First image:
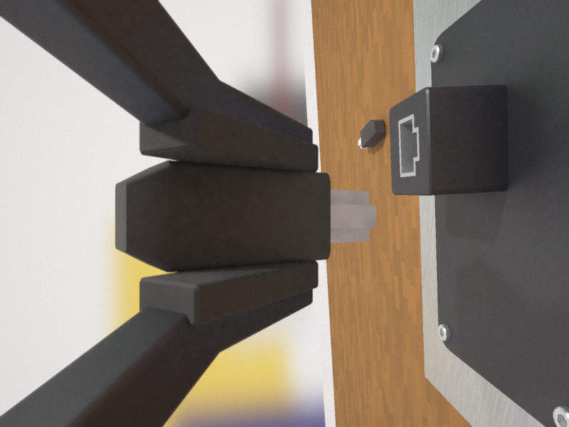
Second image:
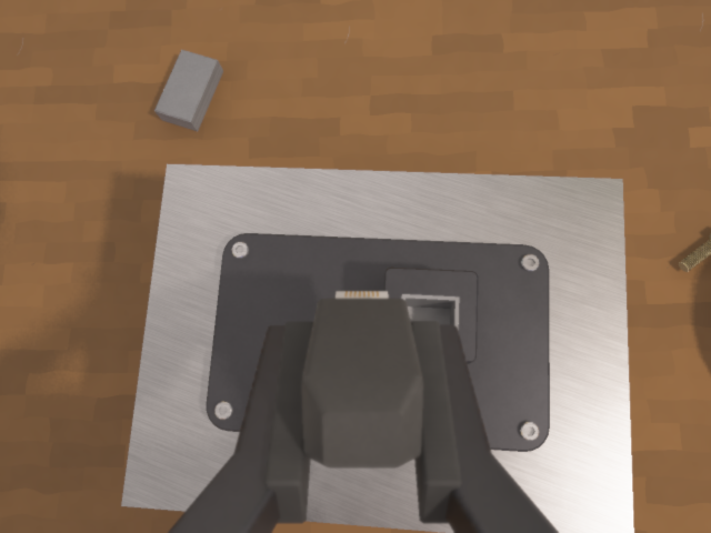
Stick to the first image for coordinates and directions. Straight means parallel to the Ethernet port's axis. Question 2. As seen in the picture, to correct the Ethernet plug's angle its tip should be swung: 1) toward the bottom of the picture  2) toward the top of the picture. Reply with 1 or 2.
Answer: 2

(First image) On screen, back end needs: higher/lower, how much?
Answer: Lower, 5°

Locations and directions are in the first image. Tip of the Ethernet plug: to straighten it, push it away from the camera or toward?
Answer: Toward

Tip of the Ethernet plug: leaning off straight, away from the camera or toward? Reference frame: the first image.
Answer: Away

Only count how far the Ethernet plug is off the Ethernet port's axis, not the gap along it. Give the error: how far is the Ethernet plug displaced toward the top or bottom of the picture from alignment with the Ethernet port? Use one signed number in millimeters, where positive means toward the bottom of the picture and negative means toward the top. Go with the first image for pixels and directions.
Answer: +16.0 mm

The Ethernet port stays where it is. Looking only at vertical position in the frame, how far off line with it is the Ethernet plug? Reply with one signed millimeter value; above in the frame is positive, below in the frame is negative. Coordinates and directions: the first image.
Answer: -16.0 mm

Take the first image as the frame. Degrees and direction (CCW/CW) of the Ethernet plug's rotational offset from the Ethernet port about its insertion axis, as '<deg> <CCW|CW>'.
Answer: 3 CCW

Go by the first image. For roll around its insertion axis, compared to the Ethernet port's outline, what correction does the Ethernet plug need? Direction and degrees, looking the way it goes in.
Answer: Clockwise 3°
